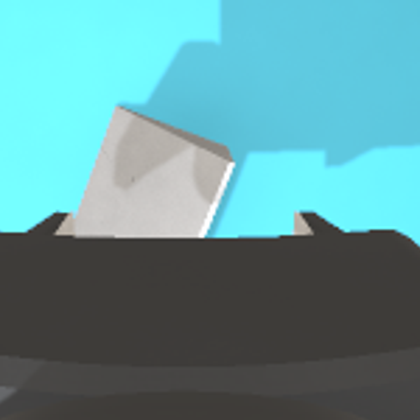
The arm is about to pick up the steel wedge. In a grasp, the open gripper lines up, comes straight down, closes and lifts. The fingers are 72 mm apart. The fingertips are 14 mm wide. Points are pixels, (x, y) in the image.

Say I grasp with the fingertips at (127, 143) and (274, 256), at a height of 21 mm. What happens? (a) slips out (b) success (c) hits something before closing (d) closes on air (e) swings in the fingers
a
